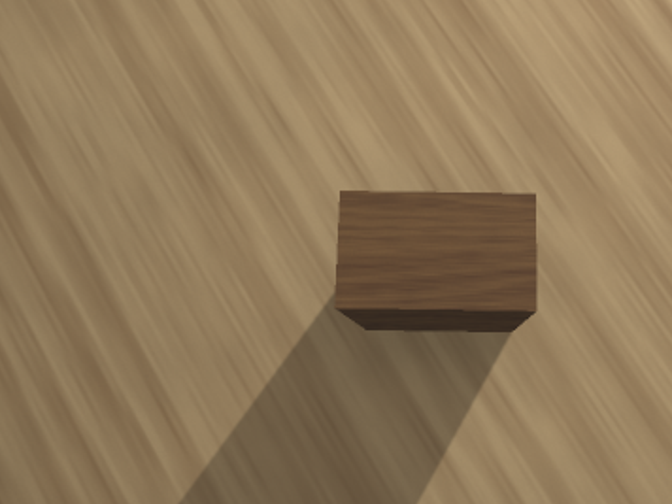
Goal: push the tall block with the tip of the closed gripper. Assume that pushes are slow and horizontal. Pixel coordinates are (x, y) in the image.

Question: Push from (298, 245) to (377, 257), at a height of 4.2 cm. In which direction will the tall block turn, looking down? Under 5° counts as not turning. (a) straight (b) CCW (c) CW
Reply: a
